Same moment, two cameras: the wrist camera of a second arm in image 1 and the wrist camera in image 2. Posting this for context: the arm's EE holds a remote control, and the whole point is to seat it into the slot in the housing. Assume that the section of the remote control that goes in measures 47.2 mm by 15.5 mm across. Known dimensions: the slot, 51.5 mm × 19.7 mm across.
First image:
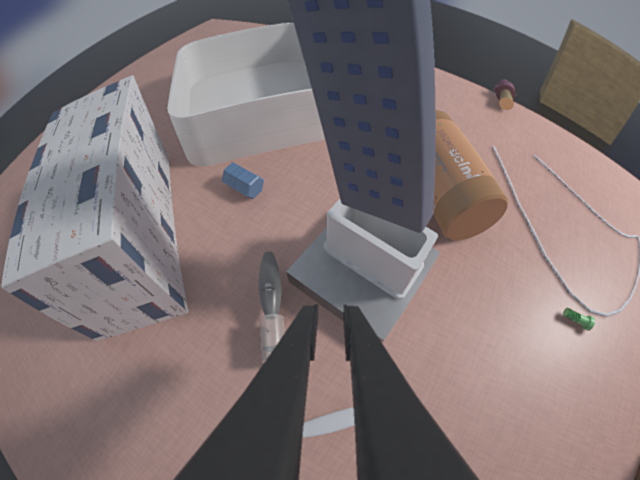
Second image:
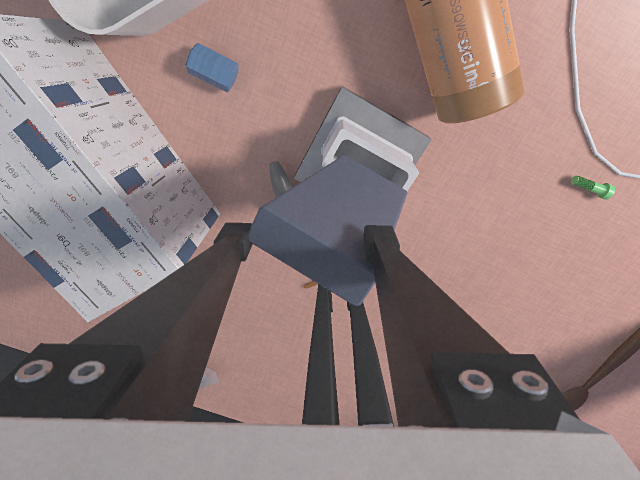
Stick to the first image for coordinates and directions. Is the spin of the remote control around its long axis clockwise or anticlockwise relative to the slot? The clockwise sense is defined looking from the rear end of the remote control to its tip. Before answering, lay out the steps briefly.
Across its tip, its midline runs from [348, 195] to [426, 223]
Matched to the slot, that would run from [349, 194] to [425, 224]
So it's rolled about 2° anticlockwise
Final answer: Anticlockwise

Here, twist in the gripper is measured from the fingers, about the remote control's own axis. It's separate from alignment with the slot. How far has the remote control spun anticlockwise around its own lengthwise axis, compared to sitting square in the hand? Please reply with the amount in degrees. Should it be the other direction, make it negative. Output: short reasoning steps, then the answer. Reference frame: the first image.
Across its tip, its midline runs from [348, 195] to [426, 223]
Square in the fingers, that would run from [341, 209] to [430, 208]
So it's rolled about 27° clockwise
Final answer: -27

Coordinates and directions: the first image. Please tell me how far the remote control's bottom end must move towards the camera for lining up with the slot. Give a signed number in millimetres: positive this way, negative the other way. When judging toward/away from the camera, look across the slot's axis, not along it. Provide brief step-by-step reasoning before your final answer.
The first image: tip at [385, 208], slot at [383, 224]
The second image: tip at [369, 183], slot at [370, 168]
Let g be the gap along the axis, d the offset away from the first image's camera, and s the offset to the right in the first image
s ≈ -1.0 mm
In the first image it looks 8.0 mm out along the axis: 0.58 g + 0.81 d = 8.0
In the second image it looks 8.4 mm out along the axis: 0.28 g - 0.85 d + 0.44 s = 8.4
Solving: g = 19.4 mm, d = -4.0 mm
Final answer: -4.0

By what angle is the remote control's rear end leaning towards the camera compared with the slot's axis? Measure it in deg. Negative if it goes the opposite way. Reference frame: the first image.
-3

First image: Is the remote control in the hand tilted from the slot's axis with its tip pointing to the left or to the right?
Right

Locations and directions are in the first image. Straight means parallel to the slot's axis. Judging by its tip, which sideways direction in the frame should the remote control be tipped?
Left
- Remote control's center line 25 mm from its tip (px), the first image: [381, 170]
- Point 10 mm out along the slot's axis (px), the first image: [386, 213]
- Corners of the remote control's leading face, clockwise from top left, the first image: [355, 187], [432, 213], [420, 233], [341, 203]
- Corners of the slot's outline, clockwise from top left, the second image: [344, 136], [411, 174], [395, 198], [329, 163]
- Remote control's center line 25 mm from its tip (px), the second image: [362, 191]
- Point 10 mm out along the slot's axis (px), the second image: [371, 173]
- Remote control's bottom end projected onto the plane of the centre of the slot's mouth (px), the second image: [367, 174]
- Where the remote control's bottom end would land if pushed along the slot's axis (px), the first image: [379, 229]

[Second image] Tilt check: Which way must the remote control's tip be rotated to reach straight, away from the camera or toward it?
The tip must be rotated 9° toward the camera.

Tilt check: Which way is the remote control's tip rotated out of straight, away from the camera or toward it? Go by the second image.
The tip is rotated 9° away from the camera.

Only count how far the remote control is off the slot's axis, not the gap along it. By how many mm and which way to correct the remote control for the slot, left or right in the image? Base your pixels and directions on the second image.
2.6 mm right

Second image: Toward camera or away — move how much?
3.2 mm toward the camera.
